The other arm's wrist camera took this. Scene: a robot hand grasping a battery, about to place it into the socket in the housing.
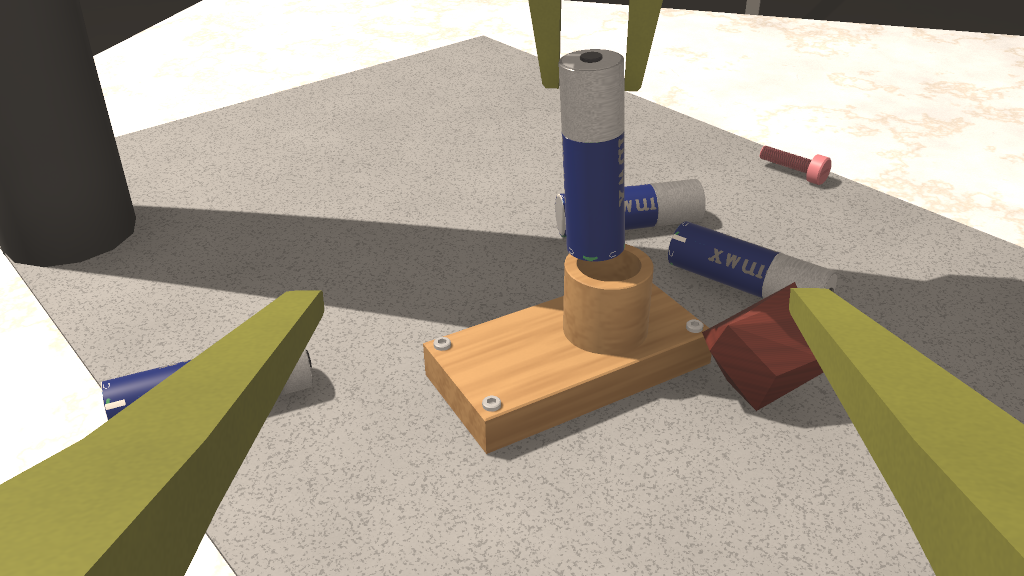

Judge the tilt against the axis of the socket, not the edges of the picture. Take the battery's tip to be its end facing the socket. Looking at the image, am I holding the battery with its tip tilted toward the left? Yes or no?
No
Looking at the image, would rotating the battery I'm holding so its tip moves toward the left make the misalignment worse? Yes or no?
No
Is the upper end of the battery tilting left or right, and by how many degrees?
Left, 3.5 degrees
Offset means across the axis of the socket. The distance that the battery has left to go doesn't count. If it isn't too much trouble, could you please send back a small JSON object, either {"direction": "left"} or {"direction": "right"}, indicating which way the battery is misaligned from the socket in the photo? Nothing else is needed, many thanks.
{"direction": "left"}
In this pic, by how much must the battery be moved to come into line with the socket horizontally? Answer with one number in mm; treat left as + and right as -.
-5.1 mm
